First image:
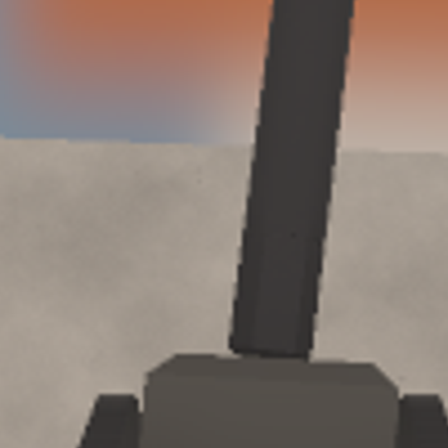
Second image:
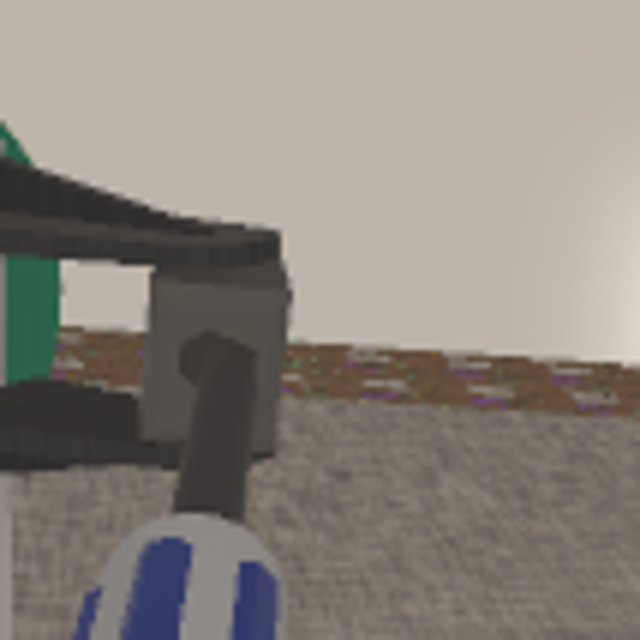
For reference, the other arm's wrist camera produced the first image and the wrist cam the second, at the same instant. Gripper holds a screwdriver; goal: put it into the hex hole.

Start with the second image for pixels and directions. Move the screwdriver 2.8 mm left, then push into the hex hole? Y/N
No. Tilt the screwdriver's back end 5° right and 3° up in the image, pivoting on its tip. Roll it 11° clockwise, as seen from its back end. Then make that move, and slide it straight in.
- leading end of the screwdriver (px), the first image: (269, 357)
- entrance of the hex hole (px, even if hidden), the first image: (263, 366)
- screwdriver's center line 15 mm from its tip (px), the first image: (290, 182)
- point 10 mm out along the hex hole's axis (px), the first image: (271, 247)
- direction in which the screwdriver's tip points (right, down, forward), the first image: [-0.12, 0.98, -0.12]
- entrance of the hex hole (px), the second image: (207, 360)
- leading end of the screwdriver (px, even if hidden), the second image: (231, 366)
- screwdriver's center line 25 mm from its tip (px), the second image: (219, 440)
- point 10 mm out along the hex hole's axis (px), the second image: (209, 383)
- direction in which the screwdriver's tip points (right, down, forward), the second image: [0.08, -0.43, 0.90]
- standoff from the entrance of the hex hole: 1.2 mm
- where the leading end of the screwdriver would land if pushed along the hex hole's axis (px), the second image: (231, 363)
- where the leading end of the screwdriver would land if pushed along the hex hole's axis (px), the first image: (268, 371)
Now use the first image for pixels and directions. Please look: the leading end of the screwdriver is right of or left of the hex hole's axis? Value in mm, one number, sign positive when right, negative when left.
+0.4
